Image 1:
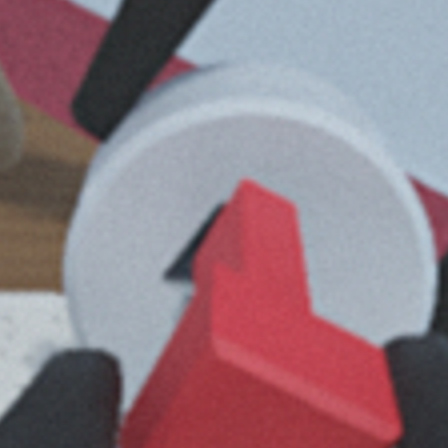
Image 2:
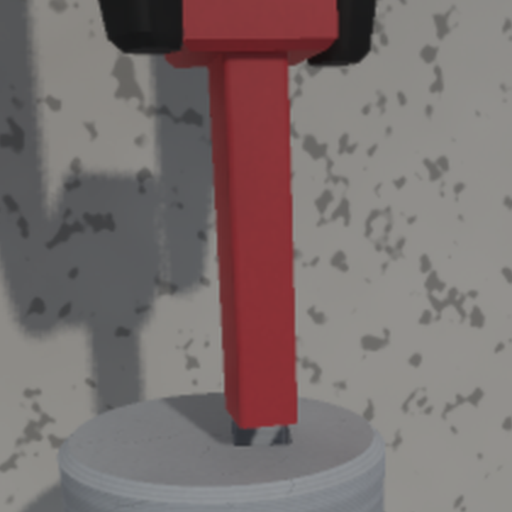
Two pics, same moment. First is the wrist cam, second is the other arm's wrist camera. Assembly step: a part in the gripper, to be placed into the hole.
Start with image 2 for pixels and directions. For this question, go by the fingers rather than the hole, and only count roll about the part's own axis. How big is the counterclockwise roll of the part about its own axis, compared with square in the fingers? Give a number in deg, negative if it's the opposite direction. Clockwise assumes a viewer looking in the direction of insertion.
-31
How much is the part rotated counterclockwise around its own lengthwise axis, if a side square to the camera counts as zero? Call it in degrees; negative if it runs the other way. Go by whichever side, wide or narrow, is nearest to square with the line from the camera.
11
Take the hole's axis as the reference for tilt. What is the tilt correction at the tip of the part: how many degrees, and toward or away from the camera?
3° away from the camera
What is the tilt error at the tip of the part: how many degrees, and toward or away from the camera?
3° toward the camera
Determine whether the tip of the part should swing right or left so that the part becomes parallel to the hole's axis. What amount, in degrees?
1° left
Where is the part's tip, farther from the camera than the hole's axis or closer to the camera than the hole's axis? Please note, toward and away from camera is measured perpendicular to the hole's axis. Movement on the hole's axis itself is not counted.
closer
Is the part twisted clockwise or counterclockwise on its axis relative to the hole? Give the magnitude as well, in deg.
9° counterclockwise
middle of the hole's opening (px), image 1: (216, 258)
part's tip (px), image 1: (245, 235)
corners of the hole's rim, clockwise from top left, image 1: (222, 197), (275, 237), (211, 318), (157, 279)
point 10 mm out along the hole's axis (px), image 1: (217, 284)
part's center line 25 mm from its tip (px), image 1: (249, 314)
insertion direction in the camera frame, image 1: [-0.06, -0.28, 0.96]
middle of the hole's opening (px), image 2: (260, 431)
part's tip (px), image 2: (260, 415)
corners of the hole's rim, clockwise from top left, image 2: (231, 419), (286, 417), (293, 444), (233, 446)
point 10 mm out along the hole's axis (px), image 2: (259, 357)
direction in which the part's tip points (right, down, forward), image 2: [0.04, 0.94, 0.33]
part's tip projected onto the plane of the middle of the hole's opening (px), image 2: (260, 443)
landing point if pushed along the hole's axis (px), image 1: (244, 226)
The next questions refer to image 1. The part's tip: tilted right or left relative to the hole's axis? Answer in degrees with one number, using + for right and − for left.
1
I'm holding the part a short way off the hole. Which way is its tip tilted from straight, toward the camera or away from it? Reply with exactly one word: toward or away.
toward
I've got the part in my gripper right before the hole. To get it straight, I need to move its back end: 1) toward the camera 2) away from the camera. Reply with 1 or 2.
1
